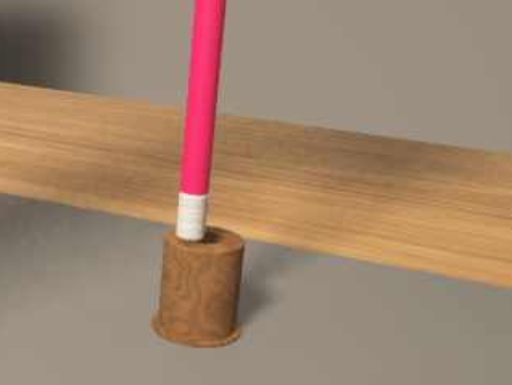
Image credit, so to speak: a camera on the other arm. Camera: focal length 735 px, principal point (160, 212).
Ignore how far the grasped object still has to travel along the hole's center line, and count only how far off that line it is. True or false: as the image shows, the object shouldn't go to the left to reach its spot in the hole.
True
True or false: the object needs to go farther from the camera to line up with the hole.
True
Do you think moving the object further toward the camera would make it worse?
Yes
